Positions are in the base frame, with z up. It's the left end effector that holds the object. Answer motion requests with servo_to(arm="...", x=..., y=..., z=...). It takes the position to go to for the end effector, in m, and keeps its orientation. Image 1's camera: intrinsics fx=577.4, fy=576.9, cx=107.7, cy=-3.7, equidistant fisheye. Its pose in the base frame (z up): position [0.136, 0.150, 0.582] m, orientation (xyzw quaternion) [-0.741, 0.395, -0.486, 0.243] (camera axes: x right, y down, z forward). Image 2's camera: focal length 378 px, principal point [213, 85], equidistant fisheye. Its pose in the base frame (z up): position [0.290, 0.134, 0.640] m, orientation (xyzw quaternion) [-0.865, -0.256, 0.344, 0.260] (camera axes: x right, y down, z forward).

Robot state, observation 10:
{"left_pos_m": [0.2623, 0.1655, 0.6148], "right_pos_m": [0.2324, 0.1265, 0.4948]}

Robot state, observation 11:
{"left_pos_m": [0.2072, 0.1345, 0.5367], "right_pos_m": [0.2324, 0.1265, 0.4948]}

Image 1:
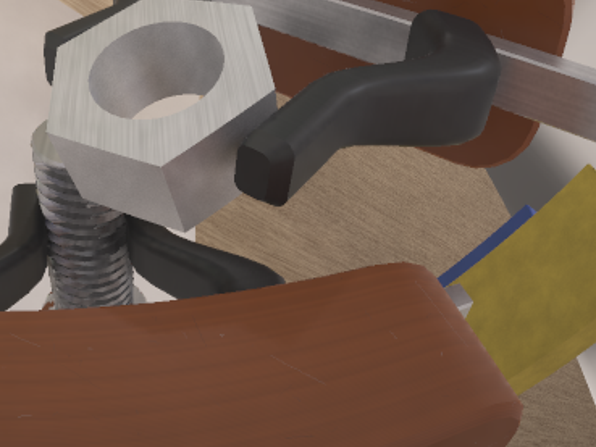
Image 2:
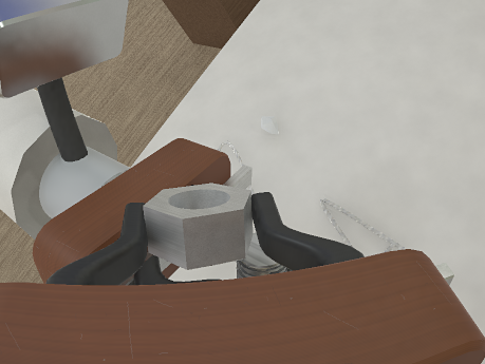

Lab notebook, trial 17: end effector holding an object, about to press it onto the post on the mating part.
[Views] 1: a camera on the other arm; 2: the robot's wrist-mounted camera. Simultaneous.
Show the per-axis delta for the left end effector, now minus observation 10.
[-0.0551, -0.0310, -0.0781]

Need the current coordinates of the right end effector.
[0.2324, 0.1265, 0.4948]
